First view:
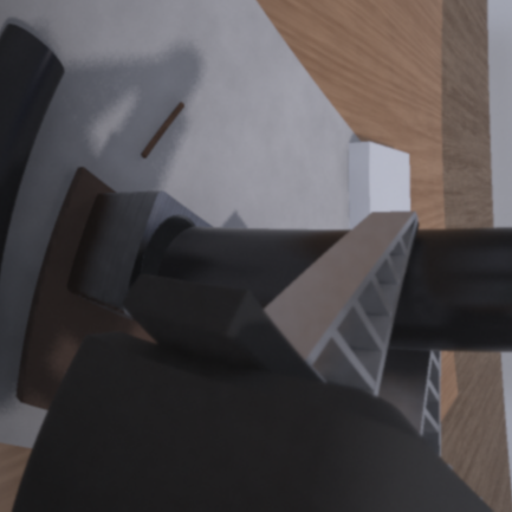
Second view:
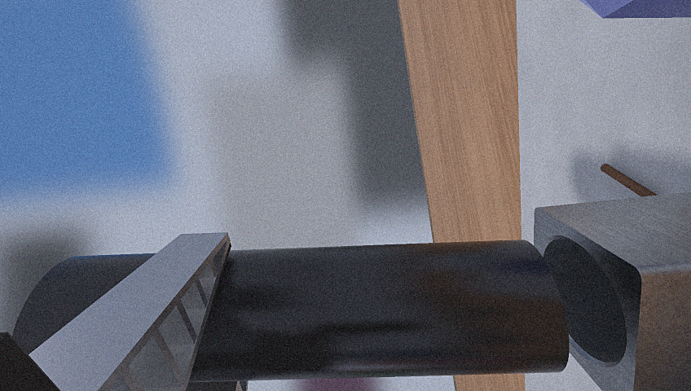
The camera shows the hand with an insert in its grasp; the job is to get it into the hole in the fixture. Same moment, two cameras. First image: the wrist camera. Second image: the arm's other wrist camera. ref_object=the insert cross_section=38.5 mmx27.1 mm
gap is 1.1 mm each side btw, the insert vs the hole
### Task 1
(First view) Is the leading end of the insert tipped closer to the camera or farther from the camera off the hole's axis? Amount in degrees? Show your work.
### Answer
If it were straight, the insert would be seen about 38° from end-on
It's seen about 41° from end-on
Its tail end leans 41 - 38 = 3° farther from the camera, so its leading end points closer to the camera
Answer: Closer, 3°

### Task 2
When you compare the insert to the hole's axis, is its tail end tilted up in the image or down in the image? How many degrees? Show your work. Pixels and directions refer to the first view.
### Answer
Leading end at (188, 270)
50 mm back along its center line: (288, 280)
If it were straight, that would be at (283, 282)
The difference has a component of 1.9 px up in the image
At about 3.17 px/mm, that's 1.9 / 3.17 = 0.6 mm
Its tail end leans asin(0.6 / 50) = 1° that way, so its leading end points down in the image
Answer: Up, 1°

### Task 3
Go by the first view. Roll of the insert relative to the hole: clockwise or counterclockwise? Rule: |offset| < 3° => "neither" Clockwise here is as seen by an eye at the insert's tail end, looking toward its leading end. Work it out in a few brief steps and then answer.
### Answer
Across its leading end, its midline runs from (165, 309) to (211, 235)
Matched to the hole, that would run from (177, 319) to (201, 224)
So it's rolled about 22° clockwise
Answer: Clockwise
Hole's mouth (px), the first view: (173, 267)
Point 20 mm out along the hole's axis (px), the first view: (203, 271)
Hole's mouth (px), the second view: (574, 295)
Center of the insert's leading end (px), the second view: (535, 300)
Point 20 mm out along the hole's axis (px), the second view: (500, 303)
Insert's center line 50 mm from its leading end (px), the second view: (351, 306)
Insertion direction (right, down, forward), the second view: [0.99, -0.10, -0.02]
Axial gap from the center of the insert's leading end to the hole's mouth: 10.6 mm
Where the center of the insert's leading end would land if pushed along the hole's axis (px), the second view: (574, 296)
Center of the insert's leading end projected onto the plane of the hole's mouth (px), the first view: (173, 268)
